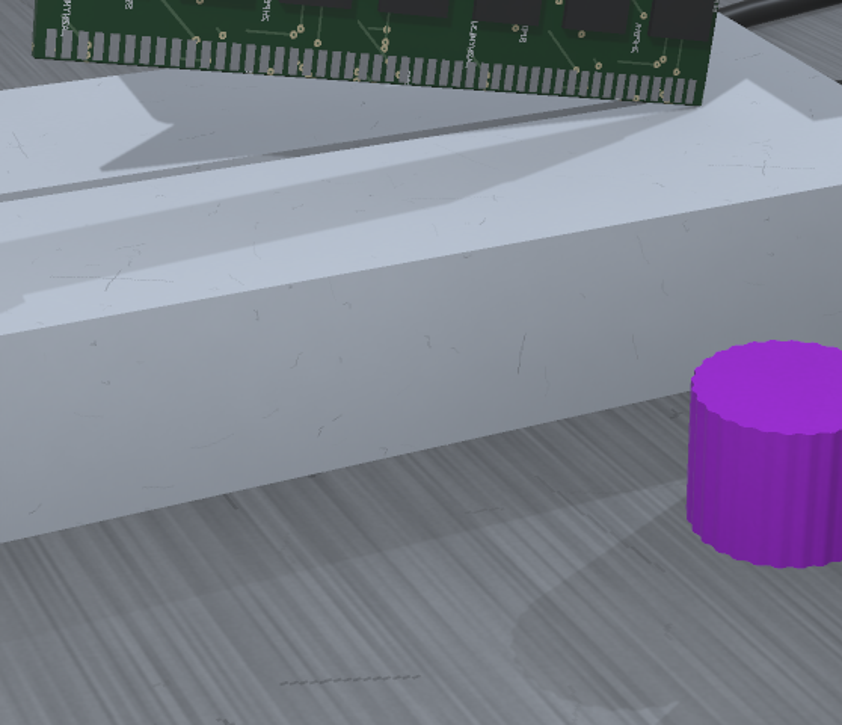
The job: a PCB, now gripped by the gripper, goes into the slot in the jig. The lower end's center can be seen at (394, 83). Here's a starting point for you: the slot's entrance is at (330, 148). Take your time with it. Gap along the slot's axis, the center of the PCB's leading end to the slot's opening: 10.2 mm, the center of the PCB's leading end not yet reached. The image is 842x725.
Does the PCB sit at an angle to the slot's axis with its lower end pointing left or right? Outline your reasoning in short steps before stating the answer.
Lower end at (394, 83)
10 mm back along its center line: (403, 12)
If it were straight, that would be at (391, 14)
The difference has a component of 11.8 px right
At about 7.33 px/mm, that's 11.8 / 7.33 = 1.6 mm
Its tail end leans asin(1.6 / 10) = 9° that way, so its lower end points left
Answer: Left

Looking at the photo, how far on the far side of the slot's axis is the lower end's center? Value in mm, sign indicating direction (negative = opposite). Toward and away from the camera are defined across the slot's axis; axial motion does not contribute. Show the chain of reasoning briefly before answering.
Lower end at (394, 83), slot at (330, 148)
Gap along the axis ≈ 10.2 mm
Pushed straight in, it lands at (397, 152)
Its miss has a component of 6.1 px closer to the camera
Scale that way ≈ 2.59 px/mm
Offset = 6.1 / 2.59 = 2.4 mm
Answer: -2.4

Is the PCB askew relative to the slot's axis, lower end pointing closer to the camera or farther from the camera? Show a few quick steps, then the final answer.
Lower end at (394, 83)
10 mm back along its center line: (403, 12)
If it were straight, that would be at (391, 14)
The difference has a component of 3.6 px farther from the camera
At about 2.23 px/mm, that's 3.6 / 2.23 = 1.6 mm
Its tail end leans asin(1.6 / 10) = 9° that way, so its lower end points closer to the camera
Answer: Closer
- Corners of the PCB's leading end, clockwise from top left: (51, 57), (681, 103), (686, 105), (54, 60)
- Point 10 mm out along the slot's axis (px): (326, 81)
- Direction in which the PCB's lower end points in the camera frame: [-0.16, 0.95, 0.29]
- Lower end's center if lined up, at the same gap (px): (326, 79)
